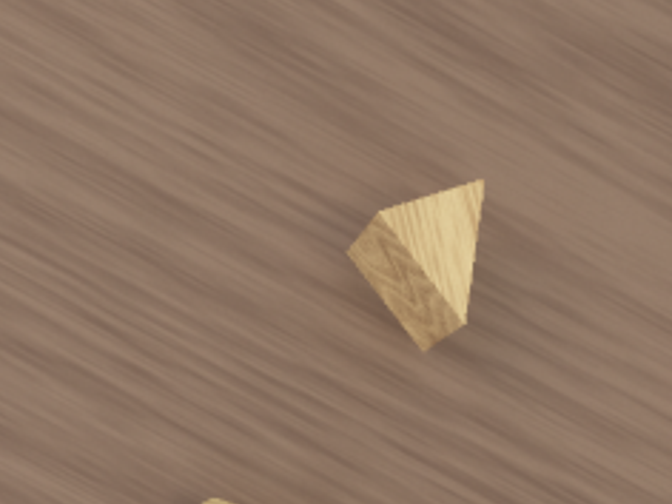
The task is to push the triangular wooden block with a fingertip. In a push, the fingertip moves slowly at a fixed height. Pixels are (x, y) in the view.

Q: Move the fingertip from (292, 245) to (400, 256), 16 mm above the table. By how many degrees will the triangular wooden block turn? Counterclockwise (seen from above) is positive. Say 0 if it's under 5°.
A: -37
